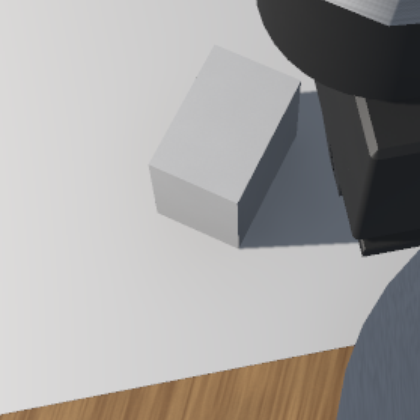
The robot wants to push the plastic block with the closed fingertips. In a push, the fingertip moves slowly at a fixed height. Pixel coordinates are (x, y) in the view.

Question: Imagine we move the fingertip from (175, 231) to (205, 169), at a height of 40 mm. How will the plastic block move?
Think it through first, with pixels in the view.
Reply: In the view, it goes mostly up.
The center of mass is at (226, 148). Projected to the push's height, it's at (225, 129).
The push's line passes through the center of mass.
Pushing up, through the center of mass, slides it with almost no turn.
Answer: It slides along with almost no turn.
